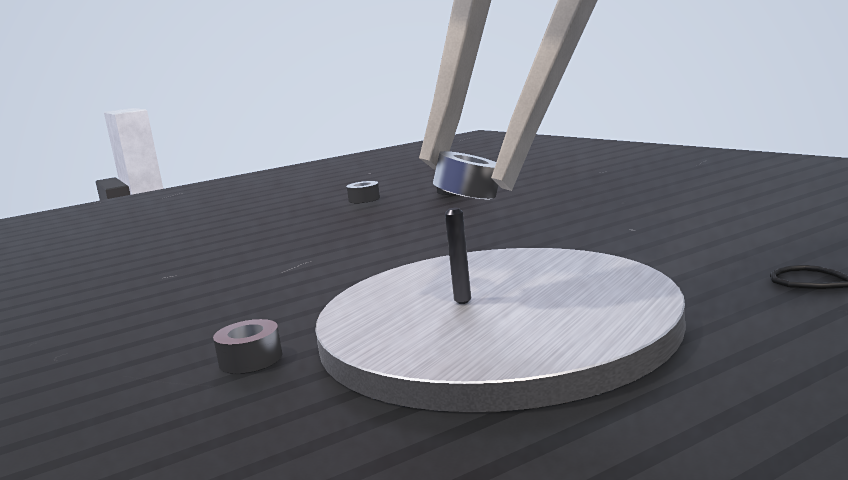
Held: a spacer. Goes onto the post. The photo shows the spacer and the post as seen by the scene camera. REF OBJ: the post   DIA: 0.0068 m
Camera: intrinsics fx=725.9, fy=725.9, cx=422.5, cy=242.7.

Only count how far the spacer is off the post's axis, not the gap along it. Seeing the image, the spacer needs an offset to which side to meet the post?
The left

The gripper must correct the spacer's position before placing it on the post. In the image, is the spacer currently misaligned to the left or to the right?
To the right

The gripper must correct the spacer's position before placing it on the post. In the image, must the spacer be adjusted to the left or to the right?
To the left

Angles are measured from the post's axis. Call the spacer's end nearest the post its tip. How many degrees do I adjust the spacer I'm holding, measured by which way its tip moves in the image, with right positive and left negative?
18°
